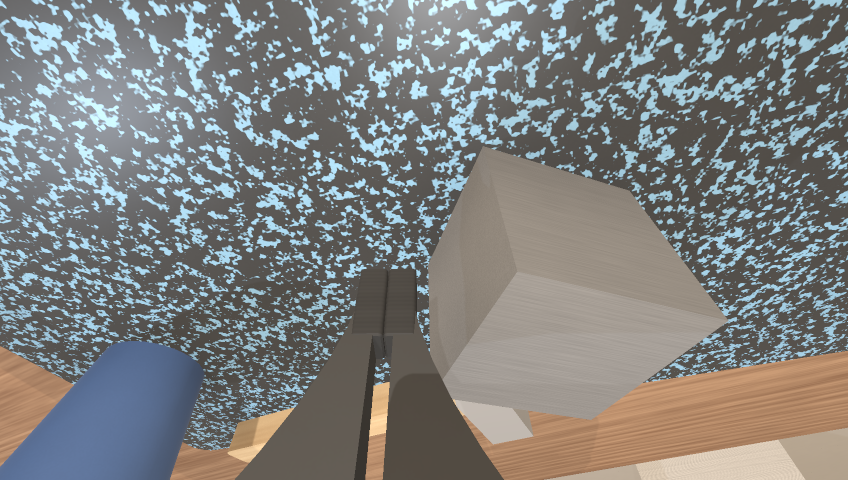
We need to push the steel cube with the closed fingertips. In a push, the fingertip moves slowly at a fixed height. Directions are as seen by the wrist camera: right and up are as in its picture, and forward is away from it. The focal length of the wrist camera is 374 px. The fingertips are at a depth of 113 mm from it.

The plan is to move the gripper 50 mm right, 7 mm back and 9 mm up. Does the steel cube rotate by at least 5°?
Yes

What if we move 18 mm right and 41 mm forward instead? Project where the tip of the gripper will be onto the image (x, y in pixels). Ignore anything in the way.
(442, 270)

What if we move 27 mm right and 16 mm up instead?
(479, 229)

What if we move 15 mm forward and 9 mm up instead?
(393, 250)

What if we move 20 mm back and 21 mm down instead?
(382, 373)
